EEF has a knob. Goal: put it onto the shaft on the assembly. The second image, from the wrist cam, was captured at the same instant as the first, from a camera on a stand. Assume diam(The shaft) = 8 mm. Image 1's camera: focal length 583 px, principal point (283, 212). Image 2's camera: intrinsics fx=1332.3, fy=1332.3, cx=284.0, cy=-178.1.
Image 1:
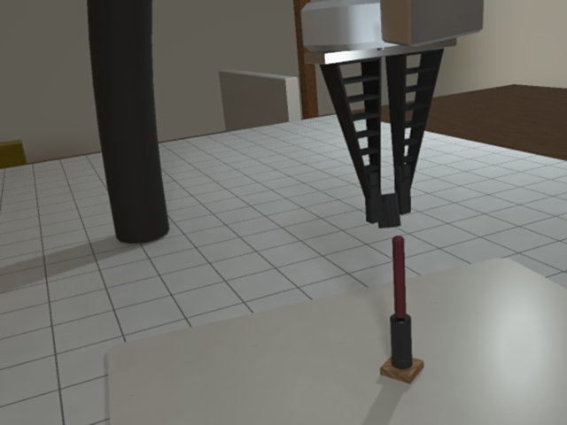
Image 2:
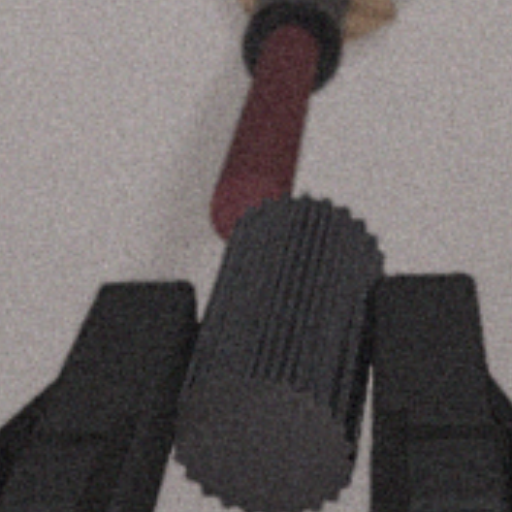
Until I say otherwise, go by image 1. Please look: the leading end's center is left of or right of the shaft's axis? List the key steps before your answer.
Leading end at (389, 226), shaft at (398, 236)
Gap along the axis ≈ 8.3 mm
Pushed straight on, it lands at (390, 238)
Its miss has a component of 8.0 px left
Scale that way ≈ 1.54 px/mm
Offset = 8.0 / 1.54 = 5.2 mm
Answer: Left
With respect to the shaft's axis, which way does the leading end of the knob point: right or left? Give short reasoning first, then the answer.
Leading end at (389, 226)
20 mm back along its center line: (386, 196)
If it were straight, that would be at (388, 197)
The difference has a component of 2.3 px left
At about 1.56 px/mm, that's 2.3 / 1.56 = 1.5 mm
Its back end leans asin(1.5 / 20) = 4° that way, so its leading end points right
Answer: Right
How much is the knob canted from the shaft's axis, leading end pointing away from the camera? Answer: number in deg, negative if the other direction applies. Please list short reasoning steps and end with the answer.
Leading end at (389, 226)
20 mm back along its center line: (386, 196)
If it were straight, that would be at (388, 197)
The difference has a component of 2.6 px away from the camera
At about 0.46 px/mm, that's 2.6 / 0.46 = 5.7 mm
Its back end leans asin(5.7 / 20) = 17° that way, so its leading end points towards the camera
Answer: -17
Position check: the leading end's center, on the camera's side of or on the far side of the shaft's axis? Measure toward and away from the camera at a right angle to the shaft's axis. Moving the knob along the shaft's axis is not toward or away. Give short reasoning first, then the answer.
Image 1: leading end at (389, 226), shaft at (398, 236)
Image 2: leading end at (306, 258), shaft at (246, 219)
Let g be the gap along the axis, d the offset away from image 1's camera, and s the offset to the right in image 1
s ≈ -5.2 mm
In image 1 it looks 6.4 mm out along the axis: 0.93 g + 0.36 d = 6.4
In image 2 it looks 1.9 mm out along the axis: 0.4 g + 0.86 d - 0.33 s = 1.9
Solving: g = 8.3 mm, d = -3.6 mm
Answer: Camera's side
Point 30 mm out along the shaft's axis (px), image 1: (396, 193)
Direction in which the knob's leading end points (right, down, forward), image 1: [0.11, 0.99, 0.03]
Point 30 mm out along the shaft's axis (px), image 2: (204, 378)
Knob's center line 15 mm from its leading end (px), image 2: (276, 382)
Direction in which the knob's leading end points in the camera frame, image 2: [0.17, -0.37, 0.91]
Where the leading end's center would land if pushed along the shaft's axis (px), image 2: (311, 222)
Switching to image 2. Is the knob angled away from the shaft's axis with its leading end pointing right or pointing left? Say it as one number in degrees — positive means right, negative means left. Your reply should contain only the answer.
3
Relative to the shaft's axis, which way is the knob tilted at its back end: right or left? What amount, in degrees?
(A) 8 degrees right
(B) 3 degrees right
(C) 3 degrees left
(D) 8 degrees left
C
